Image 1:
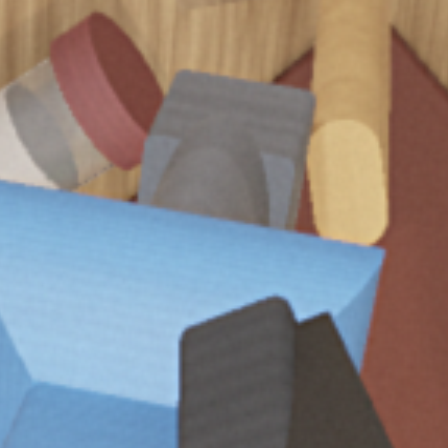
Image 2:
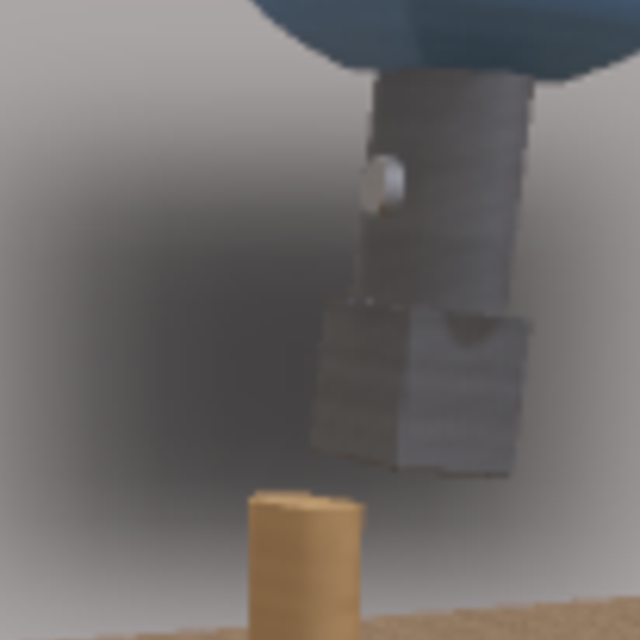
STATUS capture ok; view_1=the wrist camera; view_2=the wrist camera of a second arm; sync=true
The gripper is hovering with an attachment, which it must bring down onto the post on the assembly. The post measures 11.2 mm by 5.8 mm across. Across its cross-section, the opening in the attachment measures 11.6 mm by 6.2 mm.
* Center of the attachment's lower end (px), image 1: (232,178)
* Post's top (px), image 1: (347,185)
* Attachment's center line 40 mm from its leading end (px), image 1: (139,430)
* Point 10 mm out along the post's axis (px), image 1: (344,242)
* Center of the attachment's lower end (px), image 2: (409,463)
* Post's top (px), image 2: (305,501)
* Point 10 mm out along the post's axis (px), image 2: (307,379)
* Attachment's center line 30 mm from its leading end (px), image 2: (450,94)
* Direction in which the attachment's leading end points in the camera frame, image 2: [-0.09, 0.97, 0.22]
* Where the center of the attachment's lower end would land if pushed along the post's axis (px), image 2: (408,497)
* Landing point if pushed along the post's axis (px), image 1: (234,163)
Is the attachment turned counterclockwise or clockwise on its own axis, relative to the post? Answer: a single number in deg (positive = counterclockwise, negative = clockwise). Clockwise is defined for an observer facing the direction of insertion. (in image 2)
-17
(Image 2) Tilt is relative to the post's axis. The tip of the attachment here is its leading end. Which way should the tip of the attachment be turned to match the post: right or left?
Right
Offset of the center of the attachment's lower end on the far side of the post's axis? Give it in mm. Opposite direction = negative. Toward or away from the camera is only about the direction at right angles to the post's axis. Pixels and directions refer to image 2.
3.5
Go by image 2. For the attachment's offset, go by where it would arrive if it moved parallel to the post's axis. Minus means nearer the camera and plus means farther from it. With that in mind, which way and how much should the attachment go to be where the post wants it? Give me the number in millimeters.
-3.5 mm
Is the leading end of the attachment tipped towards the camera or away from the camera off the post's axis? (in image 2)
Towards
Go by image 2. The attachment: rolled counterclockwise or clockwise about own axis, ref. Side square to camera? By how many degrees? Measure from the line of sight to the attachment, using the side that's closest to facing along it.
Counterclockwise, 28°
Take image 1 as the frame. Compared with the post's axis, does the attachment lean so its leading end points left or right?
Right
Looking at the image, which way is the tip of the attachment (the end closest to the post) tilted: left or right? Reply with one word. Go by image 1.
right
